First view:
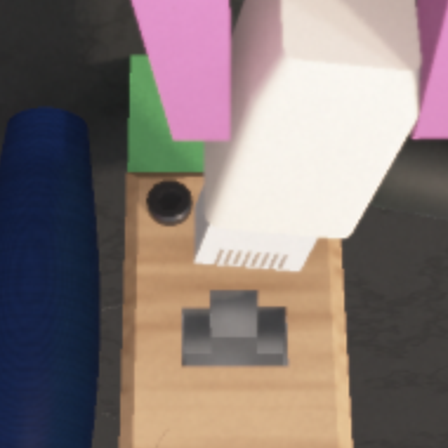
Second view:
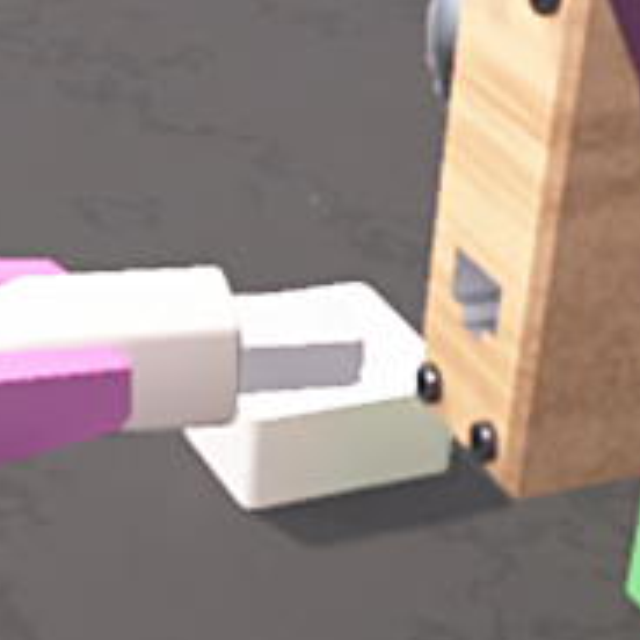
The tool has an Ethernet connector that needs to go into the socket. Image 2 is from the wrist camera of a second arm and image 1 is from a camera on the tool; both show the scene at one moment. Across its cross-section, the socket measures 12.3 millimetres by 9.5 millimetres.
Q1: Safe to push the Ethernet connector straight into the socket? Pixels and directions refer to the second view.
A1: No. Swing the Ethernet connector's tail end 4 degrees toward the bottom of the picture and 11 degrees toward the viewer, pivoting on its tip. Shift the Ethernet connector 4 mm toward the top of the picture and 4 mm toward the viewer. Then slide it straight in.
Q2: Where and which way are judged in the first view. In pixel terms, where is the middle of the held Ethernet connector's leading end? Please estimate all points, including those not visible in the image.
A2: (246, 240)
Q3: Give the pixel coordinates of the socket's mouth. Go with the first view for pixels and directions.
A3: (234, 336)
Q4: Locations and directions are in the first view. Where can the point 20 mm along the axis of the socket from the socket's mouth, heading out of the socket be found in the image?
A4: (234, 265)
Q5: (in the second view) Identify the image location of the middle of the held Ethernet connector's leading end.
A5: (353, 338)
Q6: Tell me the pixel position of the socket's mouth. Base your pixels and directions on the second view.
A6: (475, 291)
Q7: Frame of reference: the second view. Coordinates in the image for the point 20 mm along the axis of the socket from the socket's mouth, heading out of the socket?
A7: (325, 311)
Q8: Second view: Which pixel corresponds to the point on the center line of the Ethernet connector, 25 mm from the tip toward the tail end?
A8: (142, 352)
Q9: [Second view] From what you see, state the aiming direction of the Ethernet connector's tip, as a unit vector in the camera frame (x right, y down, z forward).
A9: [0.94, -0.07, 0.34]
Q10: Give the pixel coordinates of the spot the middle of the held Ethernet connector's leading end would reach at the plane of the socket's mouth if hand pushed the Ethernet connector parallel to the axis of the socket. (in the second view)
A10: (466, 322)
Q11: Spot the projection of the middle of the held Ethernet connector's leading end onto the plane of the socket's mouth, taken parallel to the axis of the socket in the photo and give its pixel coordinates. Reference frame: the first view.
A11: (245, 296)
